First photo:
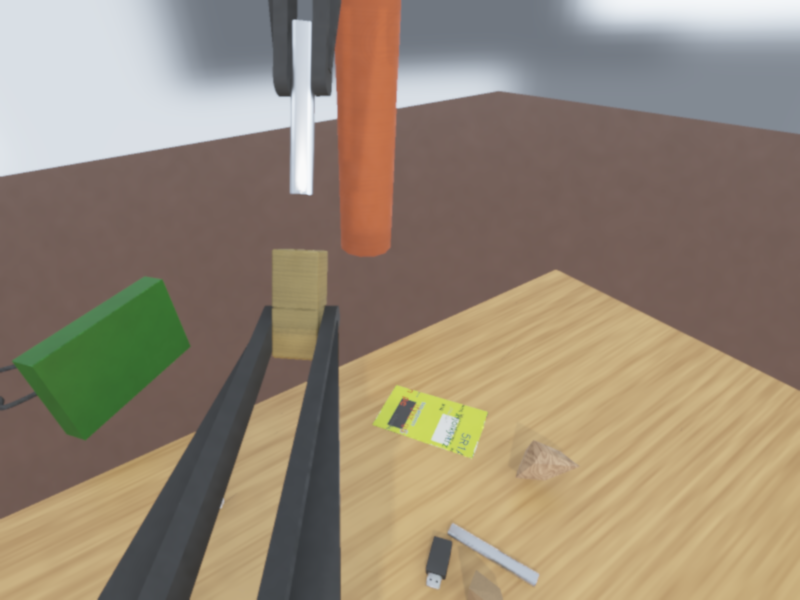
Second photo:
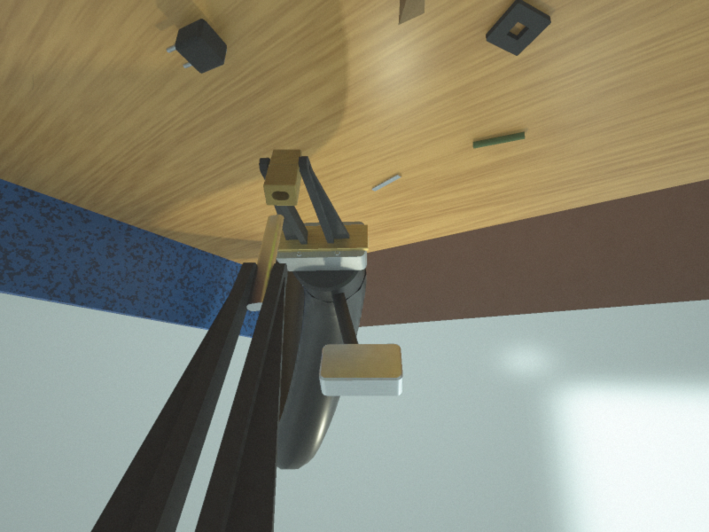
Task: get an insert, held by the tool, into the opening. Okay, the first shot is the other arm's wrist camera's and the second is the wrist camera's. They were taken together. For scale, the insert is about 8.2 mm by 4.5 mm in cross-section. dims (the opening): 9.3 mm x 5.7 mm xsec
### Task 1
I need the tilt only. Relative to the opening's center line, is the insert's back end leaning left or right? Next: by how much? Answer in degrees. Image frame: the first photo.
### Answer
0°

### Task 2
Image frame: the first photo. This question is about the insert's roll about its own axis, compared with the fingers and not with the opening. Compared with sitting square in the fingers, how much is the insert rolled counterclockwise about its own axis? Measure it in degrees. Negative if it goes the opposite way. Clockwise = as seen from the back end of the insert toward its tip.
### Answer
13

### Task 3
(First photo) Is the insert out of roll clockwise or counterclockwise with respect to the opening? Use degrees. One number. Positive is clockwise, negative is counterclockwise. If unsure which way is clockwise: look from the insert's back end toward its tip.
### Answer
-13

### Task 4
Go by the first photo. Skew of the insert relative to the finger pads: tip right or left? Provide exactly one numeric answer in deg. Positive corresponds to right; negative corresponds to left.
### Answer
-2
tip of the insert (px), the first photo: (301,194)
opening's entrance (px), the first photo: (300,250)
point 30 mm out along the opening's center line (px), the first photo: (301,164)
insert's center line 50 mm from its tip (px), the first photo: (303,43)
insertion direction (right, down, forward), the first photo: [-0.05, 0.99, 0.14]
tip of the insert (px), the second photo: (275,218)
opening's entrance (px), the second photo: (280,195)
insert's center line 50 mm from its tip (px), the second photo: (259,295)
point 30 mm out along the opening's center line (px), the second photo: (272,231)
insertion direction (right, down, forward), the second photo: [-0.02, -0.71, 0.71]
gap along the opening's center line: 20 mm
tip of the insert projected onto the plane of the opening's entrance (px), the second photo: (280,195)
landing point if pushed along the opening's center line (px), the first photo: (301,250)

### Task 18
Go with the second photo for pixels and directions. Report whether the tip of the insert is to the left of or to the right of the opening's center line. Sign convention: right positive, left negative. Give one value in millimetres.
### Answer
0
